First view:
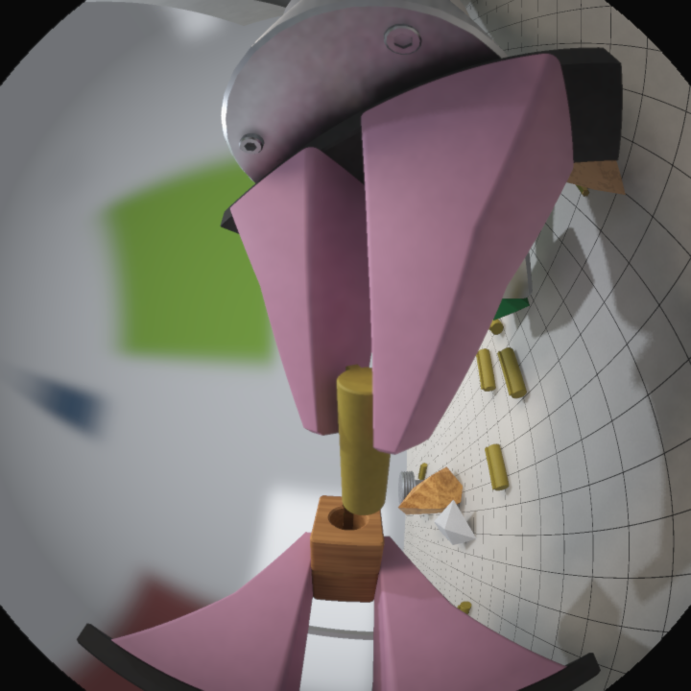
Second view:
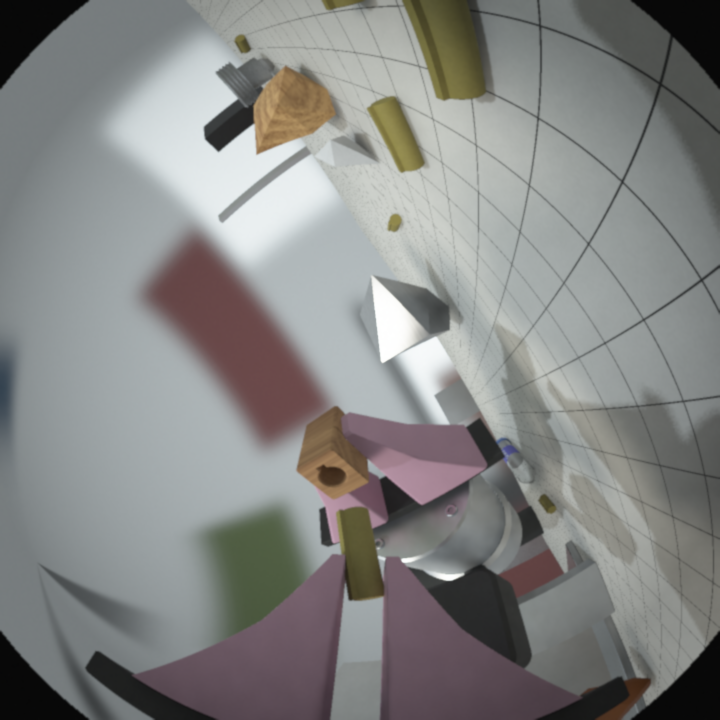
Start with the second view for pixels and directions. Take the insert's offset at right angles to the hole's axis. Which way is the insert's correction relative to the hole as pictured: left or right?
Left
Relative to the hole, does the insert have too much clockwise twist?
No.
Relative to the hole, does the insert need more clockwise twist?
Yes.
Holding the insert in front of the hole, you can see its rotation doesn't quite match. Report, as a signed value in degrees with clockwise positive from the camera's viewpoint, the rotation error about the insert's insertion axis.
-24 degrees
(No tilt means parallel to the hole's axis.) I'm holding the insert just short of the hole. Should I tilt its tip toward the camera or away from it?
Away from the camera.
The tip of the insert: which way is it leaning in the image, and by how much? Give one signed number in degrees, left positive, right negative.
8°
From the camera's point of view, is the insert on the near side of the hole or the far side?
The far side.
